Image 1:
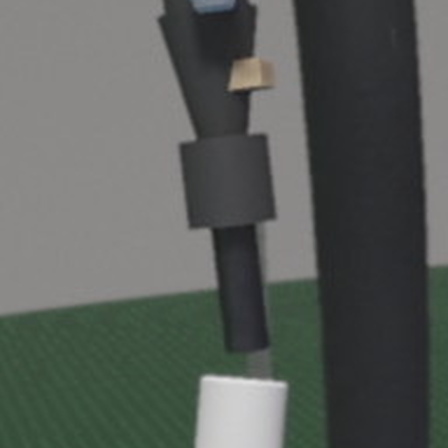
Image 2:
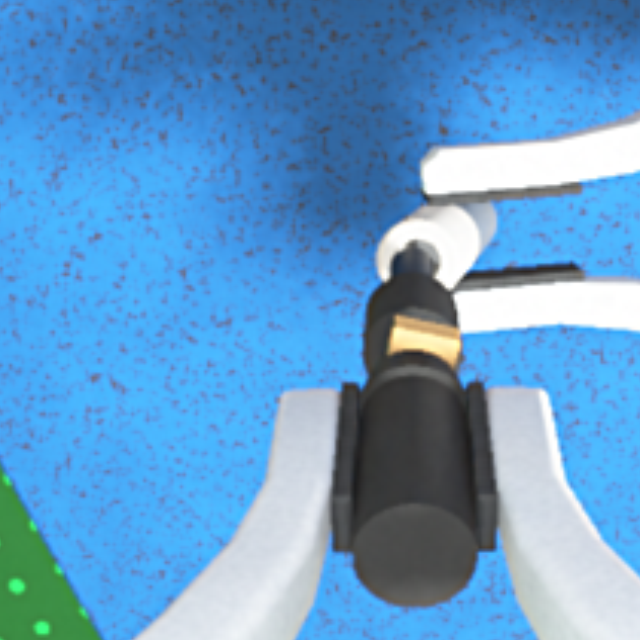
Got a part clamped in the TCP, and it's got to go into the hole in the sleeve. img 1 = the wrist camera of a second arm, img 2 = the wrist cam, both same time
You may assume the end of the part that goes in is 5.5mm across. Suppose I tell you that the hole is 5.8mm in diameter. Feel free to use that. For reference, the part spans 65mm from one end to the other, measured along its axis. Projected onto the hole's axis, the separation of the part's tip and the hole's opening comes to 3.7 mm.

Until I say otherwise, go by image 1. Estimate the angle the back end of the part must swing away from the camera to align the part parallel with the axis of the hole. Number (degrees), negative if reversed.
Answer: 11
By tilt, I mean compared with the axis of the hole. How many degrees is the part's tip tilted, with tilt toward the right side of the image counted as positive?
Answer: 11°
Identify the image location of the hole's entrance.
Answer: (244, 379)
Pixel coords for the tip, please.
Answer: (247, 349)
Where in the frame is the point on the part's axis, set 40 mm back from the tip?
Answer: (208, 22)
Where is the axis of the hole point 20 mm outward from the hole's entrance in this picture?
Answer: (257, 217)
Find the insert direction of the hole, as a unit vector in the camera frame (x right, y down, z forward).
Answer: [-0.08, 0.99, 0.07]
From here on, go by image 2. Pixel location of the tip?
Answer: (411, 266)
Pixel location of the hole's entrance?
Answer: (416, 261)
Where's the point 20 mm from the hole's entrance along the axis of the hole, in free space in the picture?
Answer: (382, 293)
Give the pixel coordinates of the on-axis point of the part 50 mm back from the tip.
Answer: (413, 468)
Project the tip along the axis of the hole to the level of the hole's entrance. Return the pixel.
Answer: (417, 261)
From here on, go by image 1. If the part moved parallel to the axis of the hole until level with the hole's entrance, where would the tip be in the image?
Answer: (245, 379)
